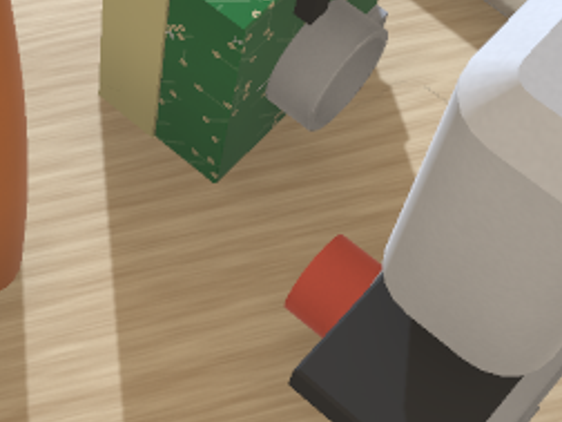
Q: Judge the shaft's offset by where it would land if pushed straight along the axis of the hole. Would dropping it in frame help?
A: No
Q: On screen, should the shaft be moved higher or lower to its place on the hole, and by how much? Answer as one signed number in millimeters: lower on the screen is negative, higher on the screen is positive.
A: +38.7 mm
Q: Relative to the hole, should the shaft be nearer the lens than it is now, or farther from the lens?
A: Farther
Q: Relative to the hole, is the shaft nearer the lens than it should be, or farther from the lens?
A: Nearer
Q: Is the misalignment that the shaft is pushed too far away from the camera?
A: No
